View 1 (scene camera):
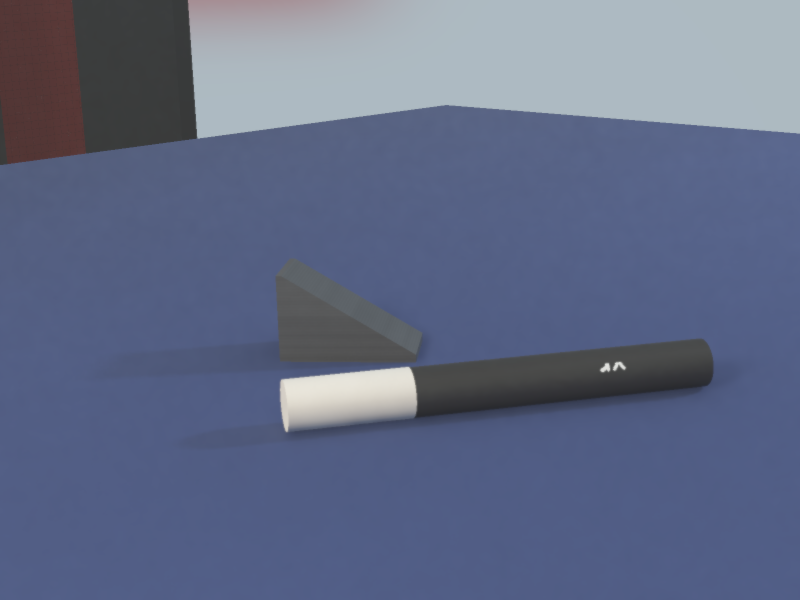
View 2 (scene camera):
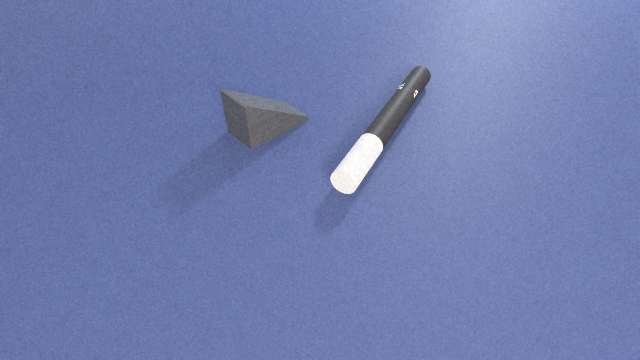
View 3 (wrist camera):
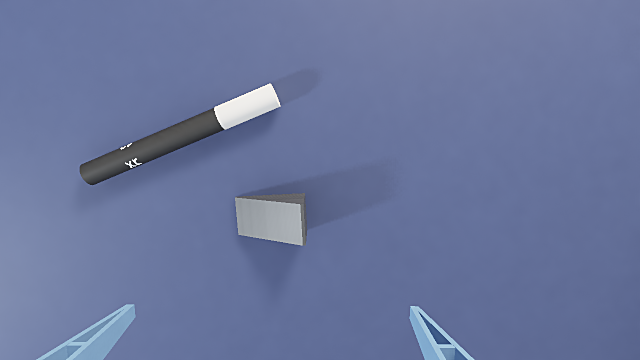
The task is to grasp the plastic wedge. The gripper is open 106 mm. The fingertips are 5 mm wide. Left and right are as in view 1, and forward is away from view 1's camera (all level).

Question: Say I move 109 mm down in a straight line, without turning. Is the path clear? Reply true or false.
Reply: true
